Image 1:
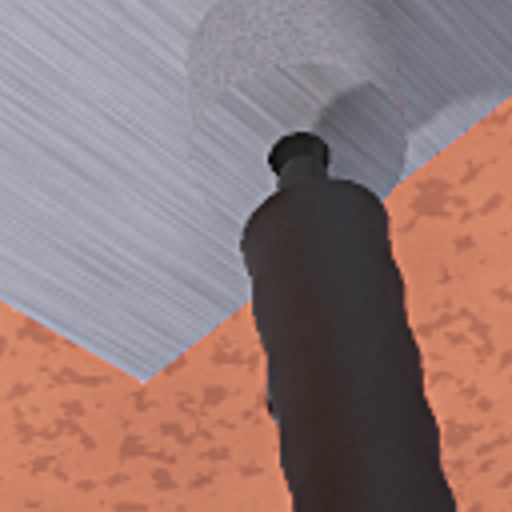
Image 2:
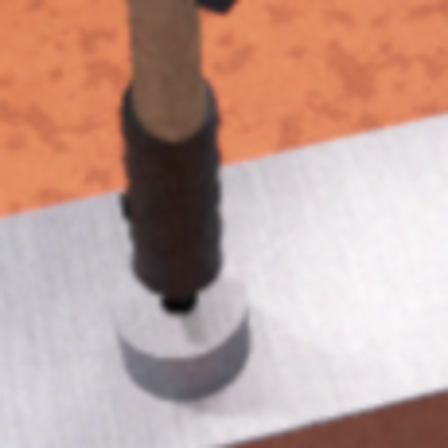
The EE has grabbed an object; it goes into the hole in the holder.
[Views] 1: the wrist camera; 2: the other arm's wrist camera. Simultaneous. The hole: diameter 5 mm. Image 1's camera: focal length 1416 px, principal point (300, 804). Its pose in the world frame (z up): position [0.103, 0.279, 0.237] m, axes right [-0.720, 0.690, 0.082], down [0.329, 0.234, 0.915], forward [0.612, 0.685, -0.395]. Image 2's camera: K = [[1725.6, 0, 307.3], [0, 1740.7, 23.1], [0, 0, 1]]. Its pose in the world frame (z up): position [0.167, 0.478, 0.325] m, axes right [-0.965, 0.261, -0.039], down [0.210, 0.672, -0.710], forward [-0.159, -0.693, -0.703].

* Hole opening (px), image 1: (299, 157)
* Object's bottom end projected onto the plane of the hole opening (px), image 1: (299, 155)
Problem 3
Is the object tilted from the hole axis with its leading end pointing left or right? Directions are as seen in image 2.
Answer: Left
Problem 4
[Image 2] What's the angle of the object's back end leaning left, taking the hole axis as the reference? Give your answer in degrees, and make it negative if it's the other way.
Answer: -3.1
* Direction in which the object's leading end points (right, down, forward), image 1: [-0.15, -0.91, 0.39]
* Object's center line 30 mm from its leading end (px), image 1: (366, 479)
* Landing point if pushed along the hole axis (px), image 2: (180, 299)
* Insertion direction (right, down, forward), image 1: [-0.08, -0.91, 0.40]
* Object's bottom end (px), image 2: (179, 293)
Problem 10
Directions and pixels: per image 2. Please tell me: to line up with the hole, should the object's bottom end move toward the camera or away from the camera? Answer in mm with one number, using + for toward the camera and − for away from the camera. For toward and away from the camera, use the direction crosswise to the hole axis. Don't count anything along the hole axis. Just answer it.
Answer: 0.2
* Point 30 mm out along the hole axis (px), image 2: (155, 144)
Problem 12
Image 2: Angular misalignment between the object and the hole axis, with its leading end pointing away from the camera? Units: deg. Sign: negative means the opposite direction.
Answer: 2.8
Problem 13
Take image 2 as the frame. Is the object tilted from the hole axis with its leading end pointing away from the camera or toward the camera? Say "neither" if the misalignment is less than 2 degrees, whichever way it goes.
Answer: Away
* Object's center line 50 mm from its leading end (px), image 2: (164, 22)
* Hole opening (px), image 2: (179, 301)
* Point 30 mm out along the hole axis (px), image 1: (333, 466)
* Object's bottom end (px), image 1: (300, 169)
